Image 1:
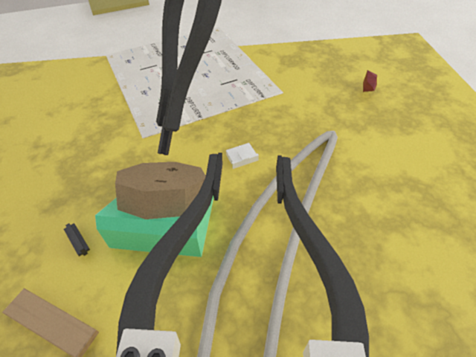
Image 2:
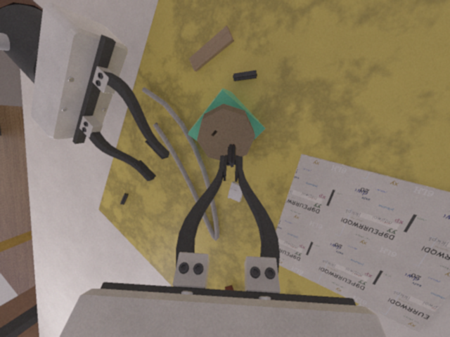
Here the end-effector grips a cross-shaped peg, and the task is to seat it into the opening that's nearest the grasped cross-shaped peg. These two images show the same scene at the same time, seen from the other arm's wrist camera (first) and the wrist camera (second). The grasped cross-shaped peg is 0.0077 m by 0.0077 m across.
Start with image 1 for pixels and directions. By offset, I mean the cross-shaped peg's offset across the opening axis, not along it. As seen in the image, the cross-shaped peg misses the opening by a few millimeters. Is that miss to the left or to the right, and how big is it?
To the left, 6 mm

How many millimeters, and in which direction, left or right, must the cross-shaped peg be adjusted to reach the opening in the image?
6 mm, right

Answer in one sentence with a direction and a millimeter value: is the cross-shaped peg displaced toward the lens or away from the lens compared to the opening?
It is displaced 3 mm toward the lens.

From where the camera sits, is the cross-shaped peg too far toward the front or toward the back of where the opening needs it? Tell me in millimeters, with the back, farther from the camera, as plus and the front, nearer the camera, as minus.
-3 mm

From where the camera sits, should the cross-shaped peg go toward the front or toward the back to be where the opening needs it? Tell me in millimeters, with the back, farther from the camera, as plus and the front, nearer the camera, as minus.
+3 mm

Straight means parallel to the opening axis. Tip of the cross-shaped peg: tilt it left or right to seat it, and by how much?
Right by 12°
